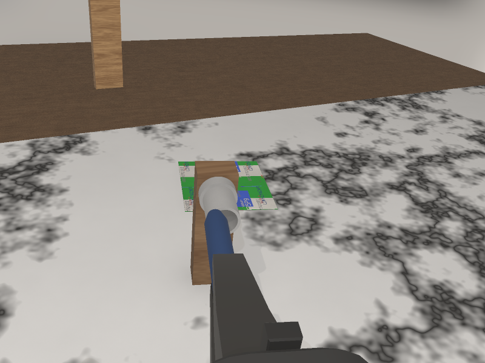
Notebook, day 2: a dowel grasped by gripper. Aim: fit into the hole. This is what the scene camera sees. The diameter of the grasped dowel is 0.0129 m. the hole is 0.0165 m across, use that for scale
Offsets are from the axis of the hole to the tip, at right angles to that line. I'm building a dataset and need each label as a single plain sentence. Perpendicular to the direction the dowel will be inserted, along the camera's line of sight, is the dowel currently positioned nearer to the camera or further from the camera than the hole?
It is positioned nearer to the camera.
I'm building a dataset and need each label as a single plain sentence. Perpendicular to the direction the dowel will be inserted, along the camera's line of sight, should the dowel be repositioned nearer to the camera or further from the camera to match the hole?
It should be repositioned further from the camera.
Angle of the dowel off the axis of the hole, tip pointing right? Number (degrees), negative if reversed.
1
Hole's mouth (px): [223, 221]
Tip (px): [214, 215]
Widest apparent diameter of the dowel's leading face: 15 px
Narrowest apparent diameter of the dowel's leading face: 12 px
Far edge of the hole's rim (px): [226, 232]
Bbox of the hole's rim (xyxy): [209, 209, 237, 233]
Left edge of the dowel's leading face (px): [207, 216]
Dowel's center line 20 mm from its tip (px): [218, 237]
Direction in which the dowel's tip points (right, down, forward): [-0.14, -0.52, 0.84]
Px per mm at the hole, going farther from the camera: 1.4
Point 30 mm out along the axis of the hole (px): [231, 254]
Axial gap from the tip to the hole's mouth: 4.9 mm
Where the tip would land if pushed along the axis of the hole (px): [213, 210]
